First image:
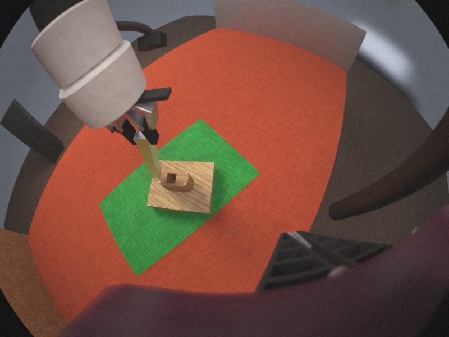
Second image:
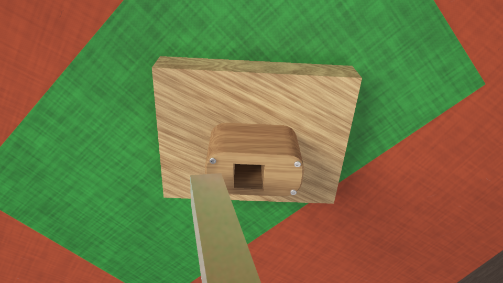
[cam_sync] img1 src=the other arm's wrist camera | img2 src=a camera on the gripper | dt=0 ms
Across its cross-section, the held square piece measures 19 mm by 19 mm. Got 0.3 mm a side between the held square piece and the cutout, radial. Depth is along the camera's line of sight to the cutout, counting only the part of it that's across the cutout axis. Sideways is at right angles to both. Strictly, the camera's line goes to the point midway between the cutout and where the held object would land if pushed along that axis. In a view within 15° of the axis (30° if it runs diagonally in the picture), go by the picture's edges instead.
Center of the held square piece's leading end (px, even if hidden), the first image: [156, 174]
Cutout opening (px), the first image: [171, 178]
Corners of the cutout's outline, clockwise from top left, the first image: [167, 173], [176, 173], [174, 183], [165, 182]
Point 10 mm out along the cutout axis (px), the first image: [169, 176]
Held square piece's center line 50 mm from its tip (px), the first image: [151, 158]
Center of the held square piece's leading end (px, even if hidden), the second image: [205, 187]
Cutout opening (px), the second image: [248, 177]
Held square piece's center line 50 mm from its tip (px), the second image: [216, 232]
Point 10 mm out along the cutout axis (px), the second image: [248, 186]
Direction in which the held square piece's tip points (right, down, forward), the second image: [-0.23, -0.32, 0.92]
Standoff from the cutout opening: 13.9 mm
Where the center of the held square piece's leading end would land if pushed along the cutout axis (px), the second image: [208, 174]
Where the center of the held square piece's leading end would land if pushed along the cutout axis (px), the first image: [159, 176]

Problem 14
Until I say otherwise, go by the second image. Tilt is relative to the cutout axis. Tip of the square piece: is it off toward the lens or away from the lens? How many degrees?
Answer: Away from the lens, 12.3°

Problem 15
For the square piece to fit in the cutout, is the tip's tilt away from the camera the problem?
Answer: Yes

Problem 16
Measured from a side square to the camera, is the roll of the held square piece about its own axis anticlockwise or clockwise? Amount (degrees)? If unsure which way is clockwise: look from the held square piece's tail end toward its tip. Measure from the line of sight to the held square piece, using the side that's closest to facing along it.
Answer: Clockwise, 11.4°

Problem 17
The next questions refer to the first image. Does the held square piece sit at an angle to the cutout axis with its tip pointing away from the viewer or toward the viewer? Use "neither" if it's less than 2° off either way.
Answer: Away

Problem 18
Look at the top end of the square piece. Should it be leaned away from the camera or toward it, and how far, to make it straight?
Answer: Away from the camera, 3.5 degrees
